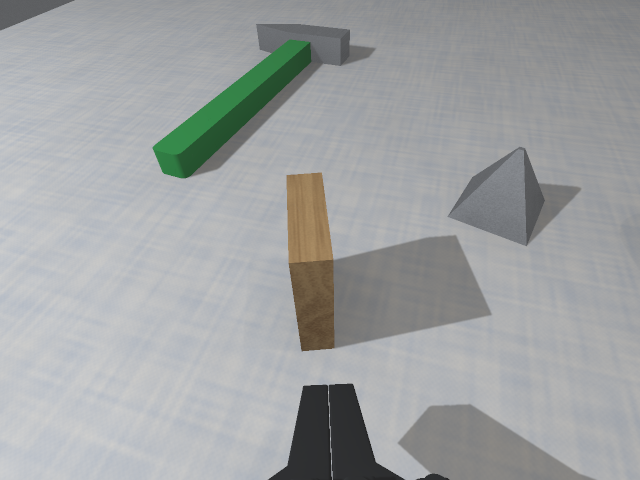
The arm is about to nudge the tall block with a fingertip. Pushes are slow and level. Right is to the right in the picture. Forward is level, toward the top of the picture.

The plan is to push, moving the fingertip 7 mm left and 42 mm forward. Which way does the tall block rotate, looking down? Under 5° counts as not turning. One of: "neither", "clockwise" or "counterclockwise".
neither

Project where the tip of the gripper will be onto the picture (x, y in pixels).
(310, 300)
